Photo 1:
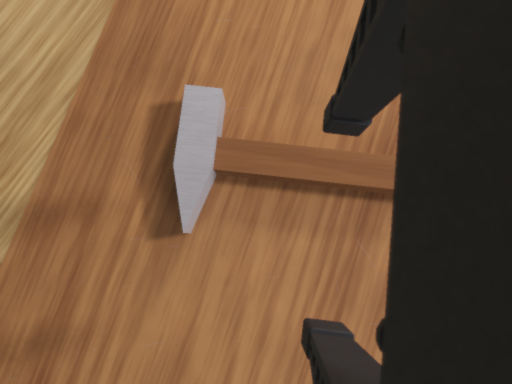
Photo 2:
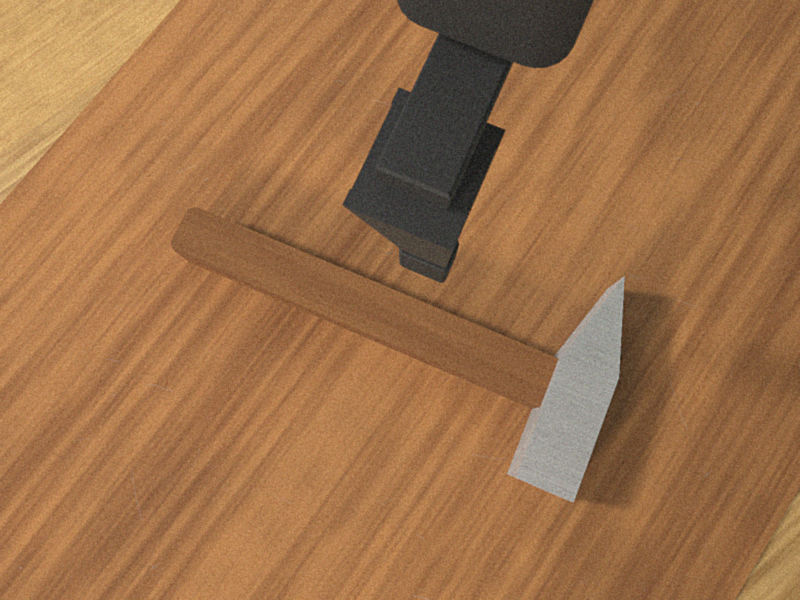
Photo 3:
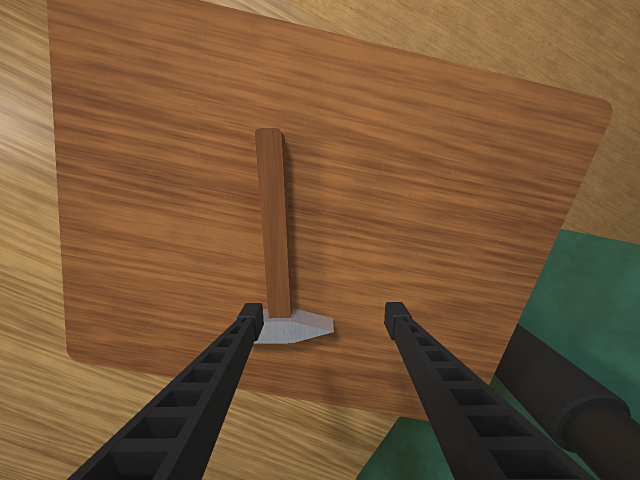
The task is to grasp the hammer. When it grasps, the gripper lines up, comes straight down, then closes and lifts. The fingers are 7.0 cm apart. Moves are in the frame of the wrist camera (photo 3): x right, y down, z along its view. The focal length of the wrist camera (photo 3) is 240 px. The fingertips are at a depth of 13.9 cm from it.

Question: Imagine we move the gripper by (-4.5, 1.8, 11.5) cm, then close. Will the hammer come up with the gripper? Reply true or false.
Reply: true

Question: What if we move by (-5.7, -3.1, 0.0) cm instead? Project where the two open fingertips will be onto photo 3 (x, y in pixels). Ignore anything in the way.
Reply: (165, 260) and (286, 260)

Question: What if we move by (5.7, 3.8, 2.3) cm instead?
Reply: (356, 359) and (460, 359)
